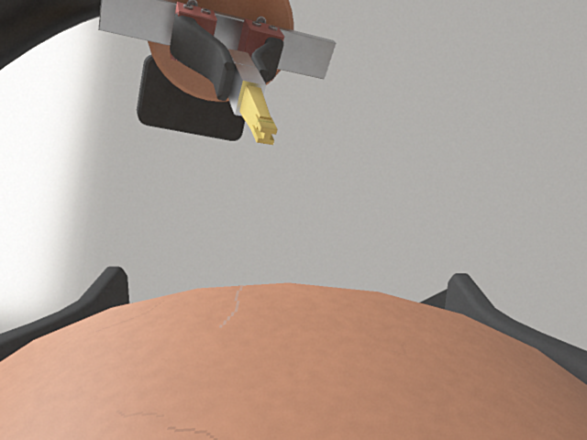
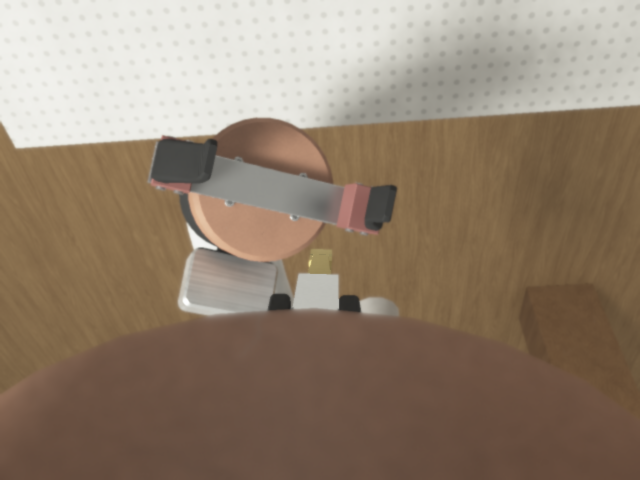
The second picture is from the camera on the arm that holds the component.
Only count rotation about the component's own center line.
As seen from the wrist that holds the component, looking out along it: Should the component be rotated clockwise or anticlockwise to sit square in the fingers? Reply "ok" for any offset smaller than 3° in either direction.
ok
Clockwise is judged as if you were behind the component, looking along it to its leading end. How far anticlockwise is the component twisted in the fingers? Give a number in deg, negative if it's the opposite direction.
0
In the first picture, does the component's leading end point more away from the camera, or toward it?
Toward
